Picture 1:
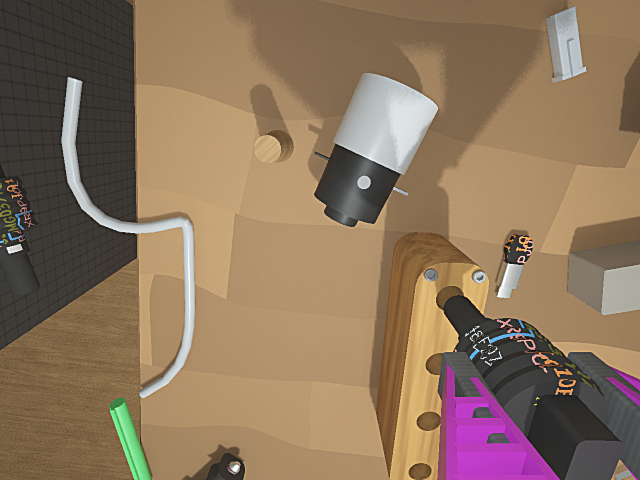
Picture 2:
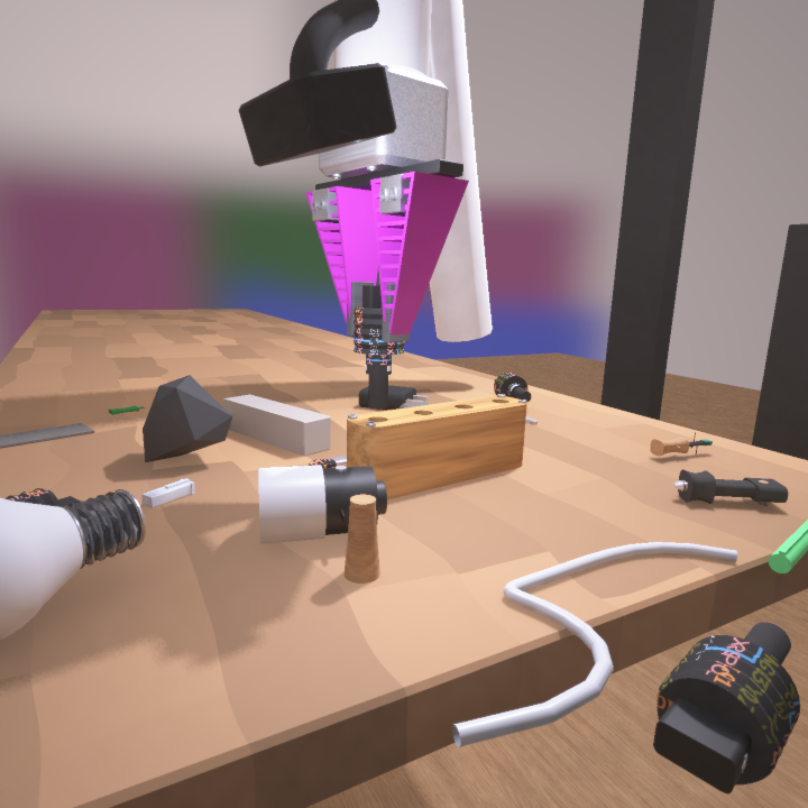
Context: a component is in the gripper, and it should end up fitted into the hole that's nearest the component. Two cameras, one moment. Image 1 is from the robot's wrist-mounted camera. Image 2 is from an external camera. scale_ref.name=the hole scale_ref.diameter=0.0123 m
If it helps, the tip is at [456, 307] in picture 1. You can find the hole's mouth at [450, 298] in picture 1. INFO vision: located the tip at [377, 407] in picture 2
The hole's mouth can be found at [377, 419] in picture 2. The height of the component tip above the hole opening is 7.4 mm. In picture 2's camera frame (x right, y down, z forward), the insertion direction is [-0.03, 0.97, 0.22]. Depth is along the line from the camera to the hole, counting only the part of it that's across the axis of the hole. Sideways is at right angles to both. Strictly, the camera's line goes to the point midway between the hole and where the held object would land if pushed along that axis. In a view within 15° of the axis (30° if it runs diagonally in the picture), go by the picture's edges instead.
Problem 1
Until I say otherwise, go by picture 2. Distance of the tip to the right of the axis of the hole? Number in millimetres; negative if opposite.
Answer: 0.0
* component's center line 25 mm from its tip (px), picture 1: [485, 344]
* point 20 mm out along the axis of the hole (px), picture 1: [470, 324]
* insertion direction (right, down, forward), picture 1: [0.00, -0.31, 0.95]
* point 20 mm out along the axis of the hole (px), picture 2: [378, 386]
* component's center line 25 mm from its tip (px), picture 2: [378, 365]
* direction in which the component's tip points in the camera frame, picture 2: [-0.03, 0.97, 0.22]
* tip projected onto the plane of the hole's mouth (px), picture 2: [377, 419]
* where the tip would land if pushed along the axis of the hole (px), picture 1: [450, 298]
